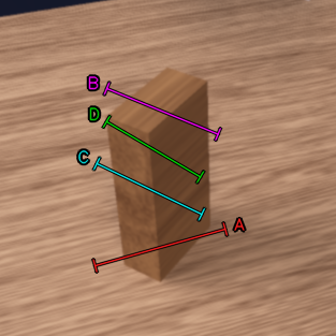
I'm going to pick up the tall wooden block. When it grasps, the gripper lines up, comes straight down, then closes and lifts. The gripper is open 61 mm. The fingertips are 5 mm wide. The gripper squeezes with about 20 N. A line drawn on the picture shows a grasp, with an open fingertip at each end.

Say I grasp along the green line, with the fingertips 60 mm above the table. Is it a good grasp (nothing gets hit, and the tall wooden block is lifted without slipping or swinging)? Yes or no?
Yes
